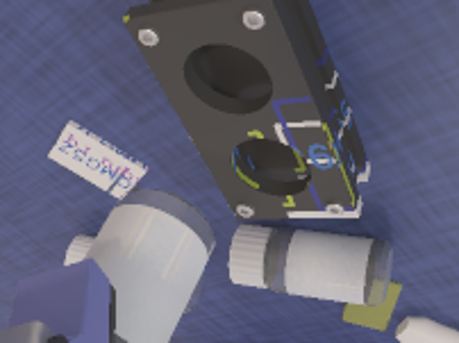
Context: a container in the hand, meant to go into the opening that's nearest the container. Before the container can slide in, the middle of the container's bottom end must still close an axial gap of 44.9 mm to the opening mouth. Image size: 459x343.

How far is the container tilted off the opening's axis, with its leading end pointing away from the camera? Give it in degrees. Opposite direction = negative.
-2
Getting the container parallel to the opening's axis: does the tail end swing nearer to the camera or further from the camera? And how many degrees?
2 deg nearer
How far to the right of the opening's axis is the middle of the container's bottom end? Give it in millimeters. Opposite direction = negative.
+0.5
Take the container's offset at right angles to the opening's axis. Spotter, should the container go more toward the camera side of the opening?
No
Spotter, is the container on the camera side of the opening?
Yes
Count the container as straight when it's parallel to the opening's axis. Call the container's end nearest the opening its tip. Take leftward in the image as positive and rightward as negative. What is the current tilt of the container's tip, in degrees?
-4°
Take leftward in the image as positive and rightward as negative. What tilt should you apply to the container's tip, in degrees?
4°
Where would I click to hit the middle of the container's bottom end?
(169, 217)
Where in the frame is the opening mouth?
(227, 80)
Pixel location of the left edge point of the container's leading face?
(131, 197)
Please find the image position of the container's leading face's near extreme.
(179, 195)
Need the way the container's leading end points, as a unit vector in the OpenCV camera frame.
[0.41, -0.77, 0.49]
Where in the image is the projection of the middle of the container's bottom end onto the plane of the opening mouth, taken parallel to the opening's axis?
(230, 77)
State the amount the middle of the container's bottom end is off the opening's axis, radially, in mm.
1.5
